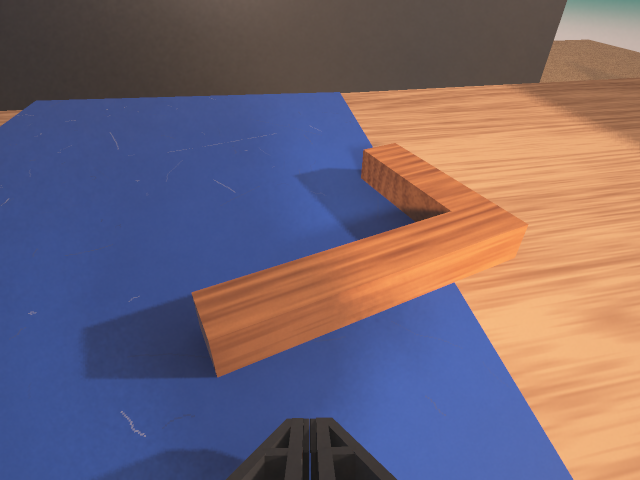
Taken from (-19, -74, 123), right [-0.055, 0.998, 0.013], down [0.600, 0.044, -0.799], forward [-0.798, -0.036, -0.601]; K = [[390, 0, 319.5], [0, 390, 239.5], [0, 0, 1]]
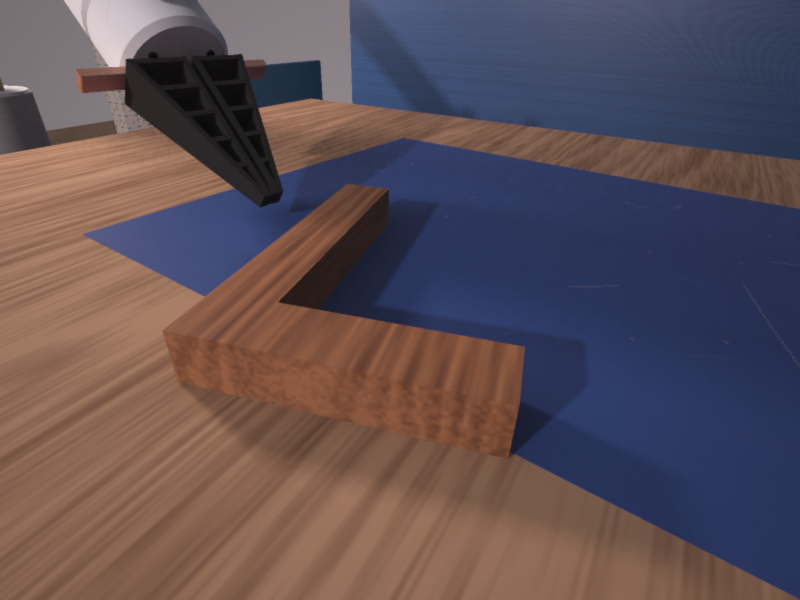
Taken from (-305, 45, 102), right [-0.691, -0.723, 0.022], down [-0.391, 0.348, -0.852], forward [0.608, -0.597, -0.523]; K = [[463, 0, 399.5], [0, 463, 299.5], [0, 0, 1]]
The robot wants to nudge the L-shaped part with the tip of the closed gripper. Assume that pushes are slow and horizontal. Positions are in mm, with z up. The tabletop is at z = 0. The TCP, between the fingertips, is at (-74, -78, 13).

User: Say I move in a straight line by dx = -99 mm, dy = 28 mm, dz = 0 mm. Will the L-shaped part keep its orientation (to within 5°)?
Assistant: No

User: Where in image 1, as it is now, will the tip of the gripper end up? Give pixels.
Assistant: (383, 233)

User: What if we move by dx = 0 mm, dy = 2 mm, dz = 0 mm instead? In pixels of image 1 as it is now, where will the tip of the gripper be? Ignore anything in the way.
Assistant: (315, 435)
